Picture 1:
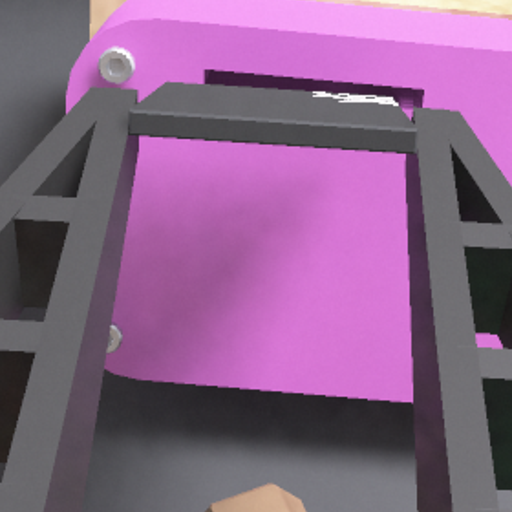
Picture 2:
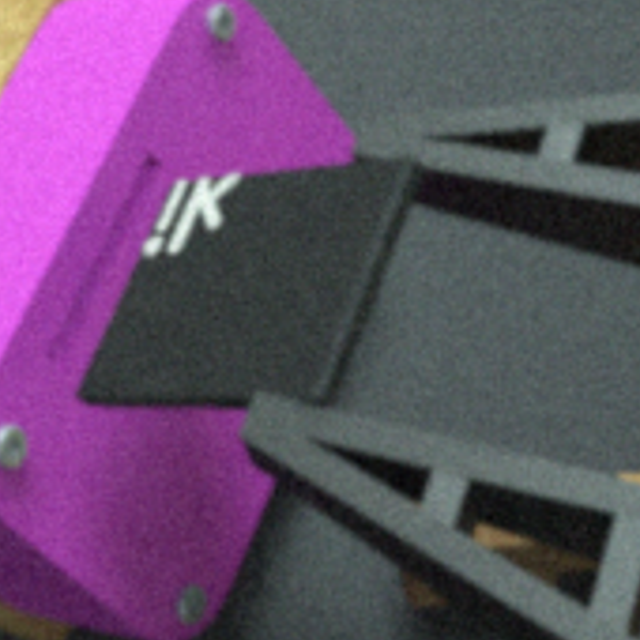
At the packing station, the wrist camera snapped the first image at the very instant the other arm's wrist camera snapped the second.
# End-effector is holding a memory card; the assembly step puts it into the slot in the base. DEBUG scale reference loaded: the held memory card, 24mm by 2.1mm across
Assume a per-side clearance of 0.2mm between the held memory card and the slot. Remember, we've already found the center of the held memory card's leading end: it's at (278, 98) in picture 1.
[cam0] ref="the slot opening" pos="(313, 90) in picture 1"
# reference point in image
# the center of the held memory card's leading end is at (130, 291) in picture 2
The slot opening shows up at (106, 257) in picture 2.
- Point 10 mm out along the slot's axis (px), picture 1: (313, 113)
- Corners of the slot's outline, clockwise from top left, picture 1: (204, 69), (424, 89), (421, 110), (202, 90)
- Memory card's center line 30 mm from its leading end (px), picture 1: (273, 129)
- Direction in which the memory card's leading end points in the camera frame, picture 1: [-0.01, -0.20, 0.98]
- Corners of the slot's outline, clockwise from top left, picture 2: (149, 150), (161, 165), (60, 369), (46, 356)
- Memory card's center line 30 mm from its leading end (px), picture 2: (358, 279)
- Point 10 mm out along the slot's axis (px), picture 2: (182, 261)
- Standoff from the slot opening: 5.4 mm
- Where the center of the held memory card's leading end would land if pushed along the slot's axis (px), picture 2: (90, 288)
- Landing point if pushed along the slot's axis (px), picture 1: (280, 87)
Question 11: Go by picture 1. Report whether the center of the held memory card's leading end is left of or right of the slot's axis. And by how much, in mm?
Left, 3.7 mm
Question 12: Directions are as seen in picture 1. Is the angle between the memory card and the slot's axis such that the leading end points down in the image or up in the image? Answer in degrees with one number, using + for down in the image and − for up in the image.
+9
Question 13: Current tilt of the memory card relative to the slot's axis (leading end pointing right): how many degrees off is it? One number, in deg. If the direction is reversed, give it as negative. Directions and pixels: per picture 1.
-1
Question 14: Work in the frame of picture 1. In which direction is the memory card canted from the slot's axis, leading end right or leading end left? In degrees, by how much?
Left, 1°
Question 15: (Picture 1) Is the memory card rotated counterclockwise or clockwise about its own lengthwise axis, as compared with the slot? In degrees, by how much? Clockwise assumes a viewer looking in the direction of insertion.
Counterclockwise, 1°
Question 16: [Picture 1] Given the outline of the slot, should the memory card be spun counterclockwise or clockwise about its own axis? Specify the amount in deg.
Clockwise, 1°
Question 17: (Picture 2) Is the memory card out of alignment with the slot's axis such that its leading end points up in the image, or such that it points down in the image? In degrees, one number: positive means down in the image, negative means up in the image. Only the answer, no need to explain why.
+5
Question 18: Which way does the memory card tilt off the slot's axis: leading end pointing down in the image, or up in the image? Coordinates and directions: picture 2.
Down
